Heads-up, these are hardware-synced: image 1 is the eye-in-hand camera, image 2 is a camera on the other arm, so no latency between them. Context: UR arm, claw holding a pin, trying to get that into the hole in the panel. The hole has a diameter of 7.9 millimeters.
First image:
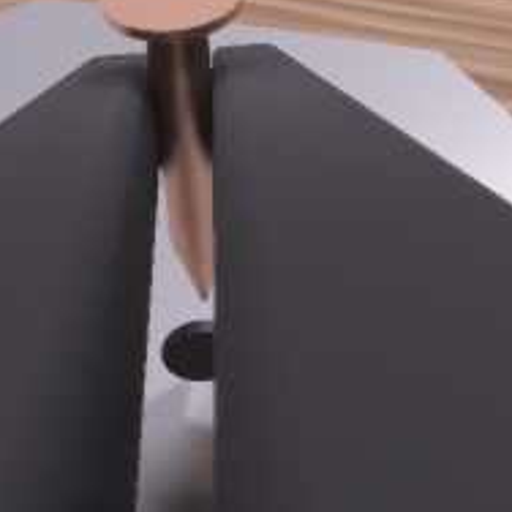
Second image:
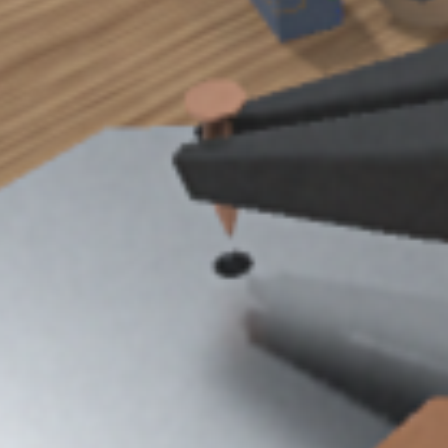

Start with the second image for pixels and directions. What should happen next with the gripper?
It's lined up and straight, so slide it straight in.
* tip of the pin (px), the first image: (204, 298)
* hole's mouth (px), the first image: (202, 349)
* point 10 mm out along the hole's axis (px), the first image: (194, 270)
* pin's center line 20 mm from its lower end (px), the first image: (185, 121)
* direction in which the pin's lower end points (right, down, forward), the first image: [0.06, 0.80, 0.60]
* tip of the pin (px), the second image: (230, 236)
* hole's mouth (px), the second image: (233, 264)
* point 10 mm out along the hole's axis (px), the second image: (228, 224)
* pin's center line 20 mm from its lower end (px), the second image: (221, 153)
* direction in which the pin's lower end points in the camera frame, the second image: [0.00, 0.83, 0.56]
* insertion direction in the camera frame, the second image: [0.00, 0.83, 0.56]
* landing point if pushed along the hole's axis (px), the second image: (233, 262)
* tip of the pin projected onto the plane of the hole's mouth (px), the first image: (209, 347)
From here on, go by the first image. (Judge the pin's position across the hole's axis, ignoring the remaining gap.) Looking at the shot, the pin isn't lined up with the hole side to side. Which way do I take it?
Left
